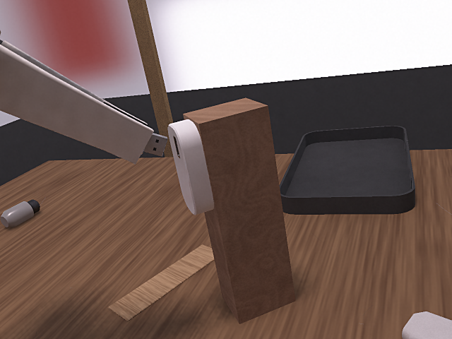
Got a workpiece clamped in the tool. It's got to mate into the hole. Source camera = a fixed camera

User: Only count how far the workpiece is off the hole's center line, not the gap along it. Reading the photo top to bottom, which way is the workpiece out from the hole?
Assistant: Toward the top
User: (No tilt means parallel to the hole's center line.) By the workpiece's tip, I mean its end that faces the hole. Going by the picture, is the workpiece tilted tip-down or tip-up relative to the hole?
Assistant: tip-down
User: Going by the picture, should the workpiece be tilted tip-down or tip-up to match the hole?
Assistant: tip-up
